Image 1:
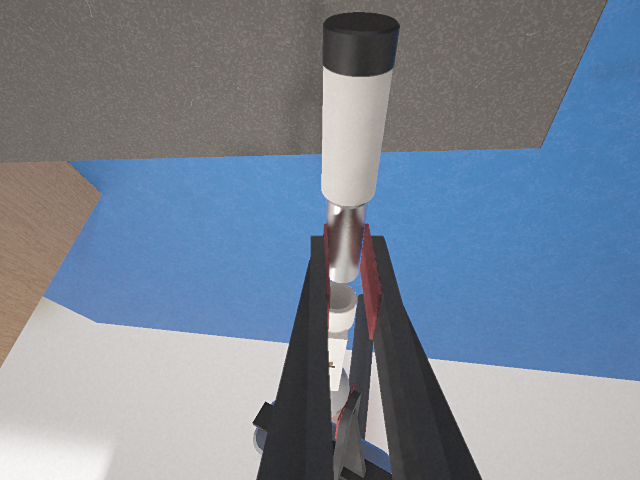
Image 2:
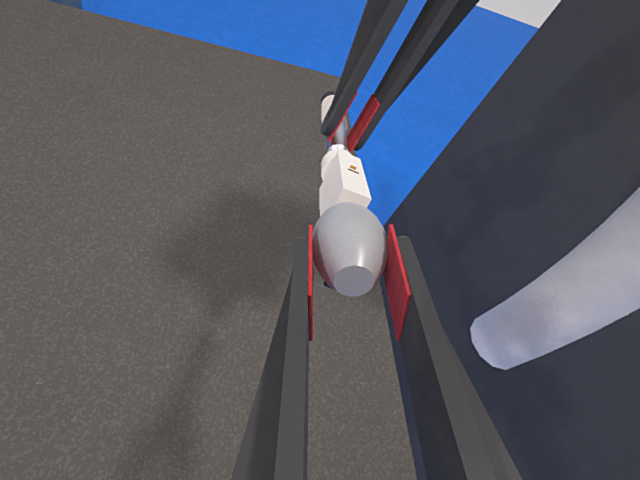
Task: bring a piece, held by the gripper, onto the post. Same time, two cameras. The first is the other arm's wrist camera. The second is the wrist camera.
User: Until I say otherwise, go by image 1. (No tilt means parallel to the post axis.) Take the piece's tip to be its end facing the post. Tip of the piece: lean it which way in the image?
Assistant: Left

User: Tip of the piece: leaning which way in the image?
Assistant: Right

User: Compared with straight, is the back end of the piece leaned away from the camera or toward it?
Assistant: Toward the camera

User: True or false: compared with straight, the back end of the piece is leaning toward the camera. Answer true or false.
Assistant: true

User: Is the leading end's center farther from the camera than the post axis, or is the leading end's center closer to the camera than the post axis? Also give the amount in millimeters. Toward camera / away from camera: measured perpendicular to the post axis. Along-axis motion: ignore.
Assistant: closer, 1.9 mm

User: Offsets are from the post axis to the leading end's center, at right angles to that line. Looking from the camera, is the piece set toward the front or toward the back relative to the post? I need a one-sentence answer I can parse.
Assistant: It is set toward the front.
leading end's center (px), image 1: (336, 296)
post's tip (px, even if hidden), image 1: (341, 273)
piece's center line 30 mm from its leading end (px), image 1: (330, 340)
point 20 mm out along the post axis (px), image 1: (339, 303)
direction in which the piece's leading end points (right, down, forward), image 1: [0.05, -0.78, -0.62]
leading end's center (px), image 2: (337, 164)
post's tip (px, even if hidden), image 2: (337, 157)
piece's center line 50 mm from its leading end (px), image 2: (344, 212)
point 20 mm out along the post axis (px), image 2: (339, 175)
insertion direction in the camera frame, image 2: [0.01, -0.64, 0.77]
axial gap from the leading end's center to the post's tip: 12.9 mm
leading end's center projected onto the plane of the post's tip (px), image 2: (336, 153)
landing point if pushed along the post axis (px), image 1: (337, 276)

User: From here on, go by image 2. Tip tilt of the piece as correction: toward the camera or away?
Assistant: As correction, the tip should be tilted 6.4° toward the camera.
